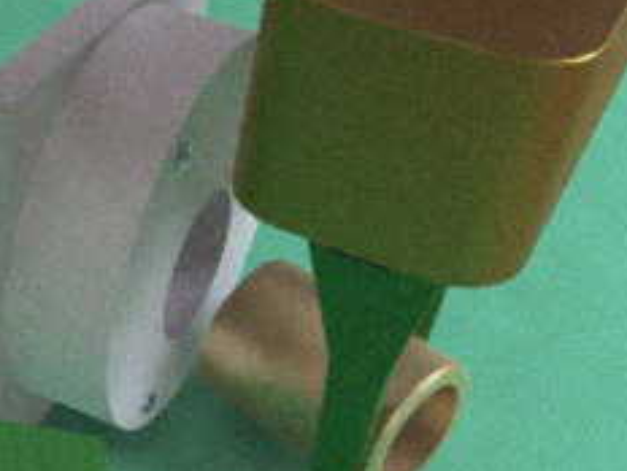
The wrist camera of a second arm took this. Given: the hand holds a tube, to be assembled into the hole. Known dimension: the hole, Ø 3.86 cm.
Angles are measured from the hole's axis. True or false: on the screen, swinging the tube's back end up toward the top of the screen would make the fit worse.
False
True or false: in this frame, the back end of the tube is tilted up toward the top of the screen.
False
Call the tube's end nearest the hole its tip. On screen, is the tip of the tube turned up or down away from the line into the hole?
up
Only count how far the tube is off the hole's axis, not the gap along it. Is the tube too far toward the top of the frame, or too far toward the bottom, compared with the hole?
Too far toward the bottom
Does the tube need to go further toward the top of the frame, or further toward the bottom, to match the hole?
Further toward the top
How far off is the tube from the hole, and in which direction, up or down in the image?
9.4 mm down
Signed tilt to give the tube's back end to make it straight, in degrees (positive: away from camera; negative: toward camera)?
+16.0°
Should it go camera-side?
Yes.
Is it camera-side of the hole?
No.
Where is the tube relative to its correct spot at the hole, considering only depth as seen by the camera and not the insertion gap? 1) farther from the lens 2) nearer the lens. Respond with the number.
1
